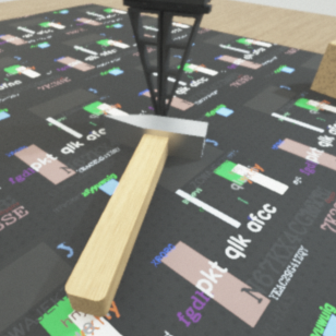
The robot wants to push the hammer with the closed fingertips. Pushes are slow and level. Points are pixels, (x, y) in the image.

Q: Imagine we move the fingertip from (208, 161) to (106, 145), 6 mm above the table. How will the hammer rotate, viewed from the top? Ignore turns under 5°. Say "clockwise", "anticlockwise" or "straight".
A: clockwise
